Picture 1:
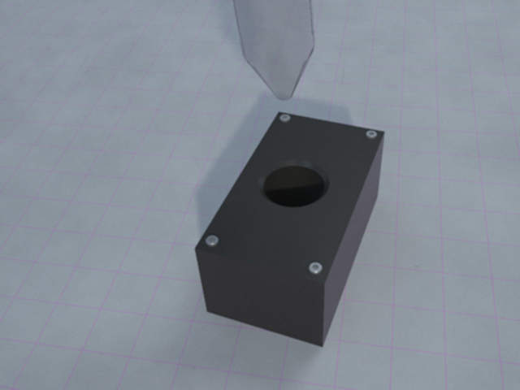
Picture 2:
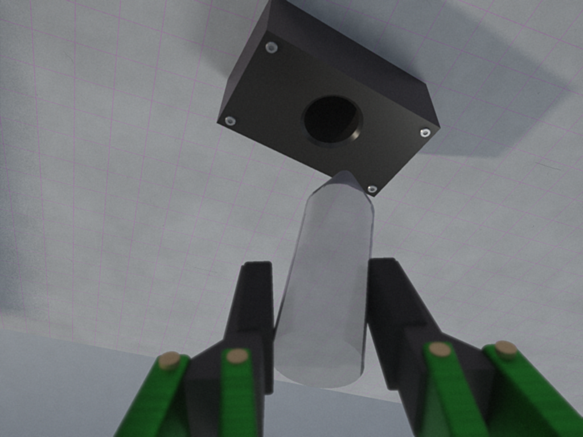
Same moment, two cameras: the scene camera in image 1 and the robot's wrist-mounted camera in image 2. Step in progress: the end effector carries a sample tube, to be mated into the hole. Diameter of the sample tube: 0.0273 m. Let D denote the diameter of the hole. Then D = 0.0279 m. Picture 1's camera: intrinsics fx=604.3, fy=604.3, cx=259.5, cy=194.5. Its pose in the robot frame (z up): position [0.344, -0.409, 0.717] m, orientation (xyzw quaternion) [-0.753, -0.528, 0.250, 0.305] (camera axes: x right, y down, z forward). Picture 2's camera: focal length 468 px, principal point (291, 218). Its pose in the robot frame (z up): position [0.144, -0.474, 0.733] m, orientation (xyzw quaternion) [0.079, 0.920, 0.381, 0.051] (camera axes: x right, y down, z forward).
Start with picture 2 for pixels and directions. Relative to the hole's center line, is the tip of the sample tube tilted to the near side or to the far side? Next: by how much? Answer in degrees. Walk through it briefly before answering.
Tip at (345, 176)
50 mm back along its center line: (332, 257)
If it were straight, that would be at (351, 267)
The difference has a component of 9.6 px to the near side
At about 1.8 px/mm, that's 9.6 / 1.8 = 5.3 mm
Its rear end leans asin(5.3 / 50) = 6° that way, so its tip points to the far side
Answer: far side, 6°
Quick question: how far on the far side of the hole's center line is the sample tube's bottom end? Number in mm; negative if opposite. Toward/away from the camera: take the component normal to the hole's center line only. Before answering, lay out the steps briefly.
Picture 2: tip at (345, 176), hole at (331, 122)
Picture 1: tip at (284, 94), hole at (293, 182)
Let g be the gap along the axis, d the offset away from picture 2's camera, and s the offset to the right in picture 2
s ≈ 4.7 mm
In picture 2 it looks 23.2 mm out along the axis: 0.55 g + 0.83 d - 0.01 s = 23.2
In picture 1 it looks -3.0 mm across the axis (right is positive): 0.96 d - 0.28 s = -3.0
Solving: g = 44.9 mm, d = -1.8 mm
Answer: -1.8
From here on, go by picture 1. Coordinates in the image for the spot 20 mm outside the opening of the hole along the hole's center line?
(293, 148)
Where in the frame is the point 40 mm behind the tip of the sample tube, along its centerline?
(273, 11)
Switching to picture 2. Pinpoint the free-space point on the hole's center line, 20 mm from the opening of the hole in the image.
(332, 146)
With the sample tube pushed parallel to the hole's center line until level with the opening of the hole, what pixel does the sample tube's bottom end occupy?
(340, 119)
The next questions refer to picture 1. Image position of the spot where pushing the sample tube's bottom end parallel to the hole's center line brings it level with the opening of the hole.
(287, 176)
